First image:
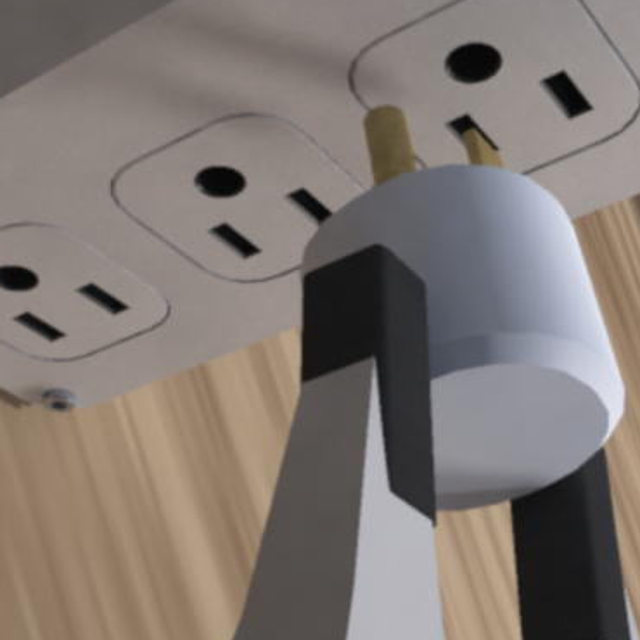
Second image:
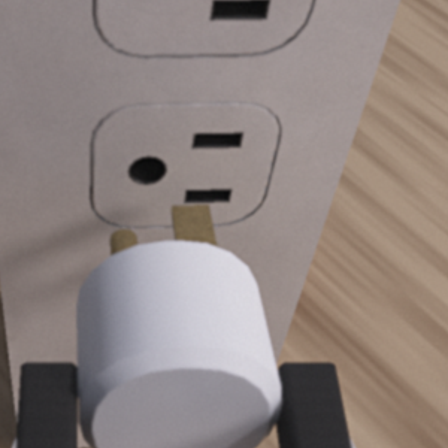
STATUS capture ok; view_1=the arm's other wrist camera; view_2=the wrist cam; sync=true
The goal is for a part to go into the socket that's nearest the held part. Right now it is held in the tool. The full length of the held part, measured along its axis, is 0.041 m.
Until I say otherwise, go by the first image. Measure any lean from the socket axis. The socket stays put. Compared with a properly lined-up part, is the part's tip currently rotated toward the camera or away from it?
The tip is rotated 4° away from the camera.

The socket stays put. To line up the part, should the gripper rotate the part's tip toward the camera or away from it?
Rotate the tip 4° toward the camera.

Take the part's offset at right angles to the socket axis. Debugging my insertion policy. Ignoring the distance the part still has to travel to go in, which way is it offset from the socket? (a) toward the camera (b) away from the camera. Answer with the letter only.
b

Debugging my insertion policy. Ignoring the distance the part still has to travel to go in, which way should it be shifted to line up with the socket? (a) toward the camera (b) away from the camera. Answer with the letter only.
a

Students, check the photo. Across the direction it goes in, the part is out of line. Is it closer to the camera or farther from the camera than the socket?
Farther

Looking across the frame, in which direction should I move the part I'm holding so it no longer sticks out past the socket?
To the right.

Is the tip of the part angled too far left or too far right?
Too far left
